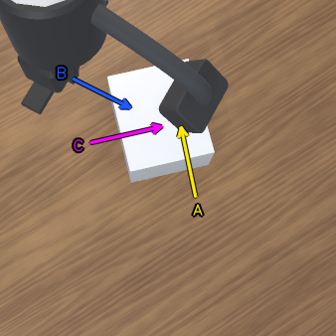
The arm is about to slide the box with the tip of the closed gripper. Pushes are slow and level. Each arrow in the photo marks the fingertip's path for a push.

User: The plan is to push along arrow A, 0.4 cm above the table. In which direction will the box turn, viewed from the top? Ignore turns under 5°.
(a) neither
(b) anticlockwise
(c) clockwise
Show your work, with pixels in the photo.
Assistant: The push goes from (195, 196) to (181, 127).
In the photo, it goes mostly up.
The center of mass is at (159, 121). Projected to the push's height, it's at (158, 127).
The push's line passes right of the center of mass.
Pushing up, right of the center of mass, turns it counterclockwise.
Answer: b
